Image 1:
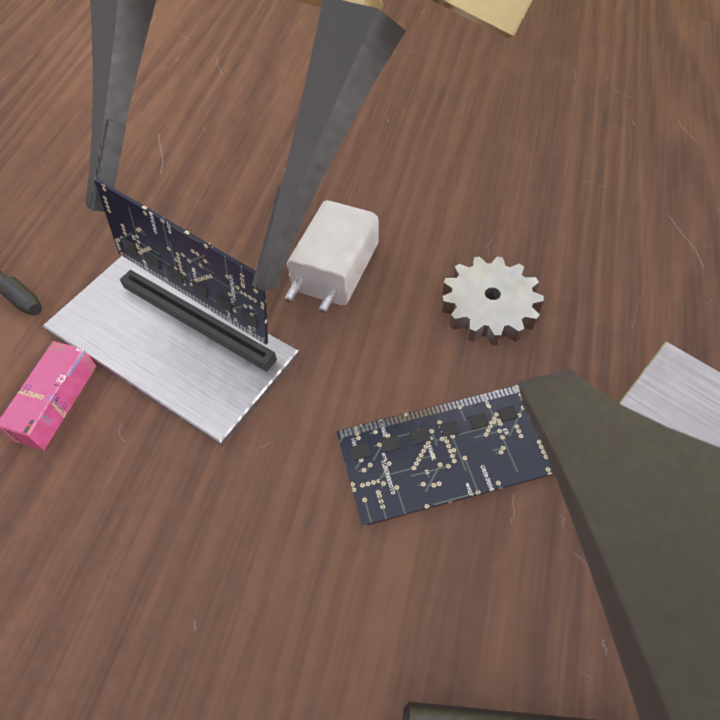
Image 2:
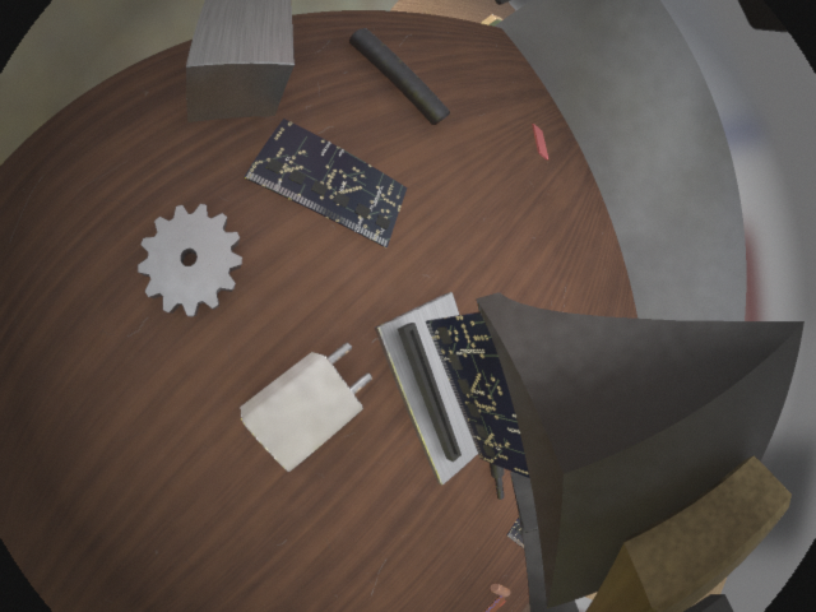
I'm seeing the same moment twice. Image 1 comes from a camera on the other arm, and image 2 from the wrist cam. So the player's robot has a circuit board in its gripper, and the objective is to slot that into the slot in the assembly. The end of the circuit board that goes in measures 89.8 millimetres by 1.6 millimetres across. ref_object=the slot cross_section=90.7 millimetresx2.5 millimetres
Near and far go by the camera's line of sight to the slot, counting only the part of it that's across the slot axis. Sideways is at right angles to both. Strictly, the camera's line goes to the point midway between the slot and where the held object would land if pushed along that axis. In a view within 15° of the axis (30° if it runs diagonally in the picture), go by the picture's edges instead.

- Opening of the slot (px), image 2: (436, 400)
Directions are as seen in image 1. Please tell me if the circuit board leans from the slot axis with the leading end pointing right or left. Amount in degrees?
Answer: Left, 7°
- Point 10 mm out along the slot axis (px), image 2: (447, 403)
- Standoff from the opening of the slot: 18.5 mm
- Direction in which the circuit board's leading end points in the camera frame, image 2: [-0.46, 0.12, 0.88]
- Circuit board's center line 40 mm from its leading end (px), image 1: (177, 235)
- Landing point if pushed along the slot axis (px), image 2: (435, 391)
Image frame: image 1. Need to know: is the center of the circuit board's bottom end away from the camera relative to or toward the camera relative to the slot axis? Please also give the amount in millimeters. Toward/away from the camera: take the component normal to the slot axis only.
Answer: Toward, 5.2 mm
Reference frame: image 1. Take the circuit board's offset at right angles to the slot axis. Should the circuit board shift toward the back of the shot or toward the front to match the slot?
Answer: Toward the back
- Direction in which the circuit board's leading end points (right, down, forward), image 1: [-0.09, 0.55, 0.83]
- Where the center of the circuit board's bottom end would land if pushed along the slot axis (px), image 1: (200, 320)
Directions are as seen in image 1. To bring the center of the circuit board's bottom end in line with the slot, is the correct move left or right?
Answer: Left
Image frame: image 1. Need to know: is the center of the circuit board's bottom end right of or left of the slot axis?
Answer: Right
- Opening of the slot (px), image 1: (193, 314)
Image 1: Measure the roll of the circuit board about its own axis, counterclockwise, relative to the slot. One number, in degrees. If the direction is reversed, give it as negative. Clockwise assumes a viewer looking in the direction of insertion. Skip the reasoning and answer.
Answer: 0
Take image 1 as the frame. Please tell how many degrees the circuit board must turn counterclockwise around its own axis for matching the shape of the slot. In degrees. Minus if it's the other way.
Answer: 0
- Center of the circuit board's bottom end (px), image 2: (456, 396)
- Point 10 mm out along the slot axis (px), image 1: (188, 301)
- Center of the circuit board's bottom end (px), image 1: (190, 297)
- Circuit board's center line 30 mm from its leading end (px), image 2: (495, 404)
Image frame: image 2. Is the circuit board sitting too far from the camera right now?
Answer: No
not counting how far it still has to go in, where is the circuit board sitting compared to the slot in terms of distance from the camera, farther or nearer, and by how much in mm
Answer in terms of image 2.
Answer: nearer, 2.9 mm
